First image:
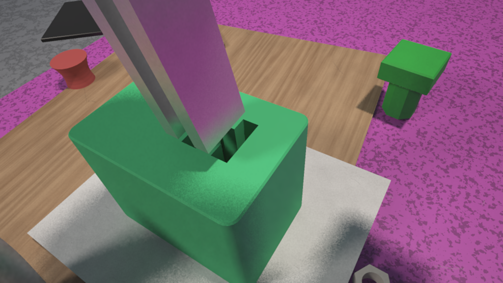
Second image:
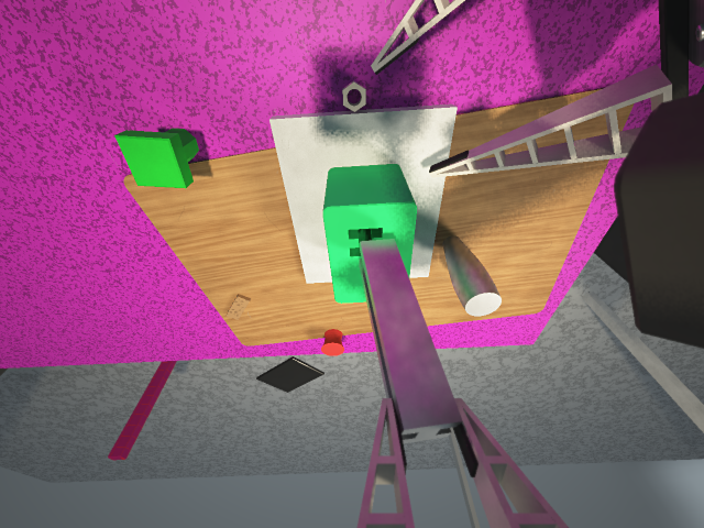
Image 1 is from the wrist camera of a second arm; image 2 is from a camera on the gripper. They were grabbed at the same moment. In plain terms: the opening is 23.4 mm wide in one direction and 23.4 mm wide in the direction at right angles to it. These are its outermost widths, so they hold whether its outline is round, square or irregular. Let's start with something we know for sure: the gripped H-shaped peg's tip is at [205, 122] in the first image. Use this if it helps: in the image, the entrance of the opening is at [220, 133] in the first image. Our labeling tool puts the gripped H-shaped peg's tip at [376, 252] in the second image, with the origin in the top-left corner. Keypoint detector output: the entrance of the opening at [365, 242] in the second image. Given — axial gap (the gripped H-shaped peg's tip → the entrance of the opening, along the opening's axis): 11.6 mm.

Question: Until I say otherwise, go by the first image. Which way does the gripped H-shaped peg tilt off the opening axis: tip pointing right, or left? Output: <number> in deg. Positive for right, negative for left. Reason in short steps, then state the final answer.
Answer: Tip at [205, 122]
30 mm back along its center line: [174, 57]
If it were straight, that would be at [188, 53]
The difference has a component of 13.6 px left
At about 3.24 px/mm, that's 13.6 / 3.24 = 4.2 mm
Its back end leans asin(4.2 / 30) = 8° that way, so its tip points right
Answer: 8
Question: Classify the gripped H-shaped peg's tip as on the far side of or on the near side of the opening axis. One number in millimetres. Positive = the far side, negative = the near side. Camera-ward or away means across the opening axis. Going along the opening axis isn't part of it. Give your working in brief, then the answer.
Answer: The first image: tip at [205, 122], opening at [220, 133]
The second image: tip at [376, 252], opening at [365, 242]
Let g be the gap along the axis, d the offset away from the first image's camera, and s the offset to the right in the first image
s ≈ -4.8 mm
In the first image it looks 5.2 mm out along the axis: 0.7 g + 0.71 d + 0.02 s = 5.2
In the second image it looks 6.2 mm across the axis (right is positive): -0.73 d - 0.68 s = 6.2
Solving: g = 11.6 mm, d = -4.0 mm
Answer: -4.0
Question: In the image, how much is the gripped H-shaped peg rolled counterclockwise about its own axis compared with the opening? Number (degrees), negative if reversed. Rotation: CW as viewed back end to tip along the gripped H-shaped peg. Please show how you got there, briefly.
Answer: Across its tip, its midline runs from [186, 143] to [223, 103]
Matched to the opening, that would run from [187, 143] to [221, 102]
So it's rolled about 3° clockwise
Answer: -3
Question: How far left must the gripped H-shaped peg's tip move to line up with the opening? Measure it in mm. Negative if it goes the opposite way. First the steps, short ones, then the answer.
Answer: Tip at [205, 122], opening at [220, 133]
Gap along the axis ≈ 11.6 mm
Pushed straight in, it lands at [210, 142]
Its miss has a component of 11.6 px left
Scale that way ≈ 2.42 px/mm
Offset = 11.6 / 2.42 = 4.8 mm
Answer: -4.8
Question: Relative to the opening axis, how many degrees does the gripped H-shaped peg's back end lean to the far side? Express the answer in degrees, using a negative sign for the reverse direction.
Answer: 0
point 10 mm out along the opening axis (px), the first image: [216, 115]
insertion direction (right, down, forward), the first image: [0.07, 0.66, 0.74]
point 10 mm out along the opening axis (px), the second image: [366, 251]
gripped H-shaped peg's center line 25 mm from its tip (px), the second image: [383, 280]
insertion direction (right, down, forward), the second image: [-0.02, -0.64, 0.77]
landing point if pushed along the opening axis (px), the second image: [374, 242]
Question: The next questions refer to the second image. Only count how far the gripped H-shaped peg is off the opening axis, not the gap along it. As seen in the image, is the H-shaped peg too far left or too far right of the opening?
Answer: Too far right
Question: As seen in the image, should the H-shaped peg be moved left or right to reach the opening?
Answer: Left
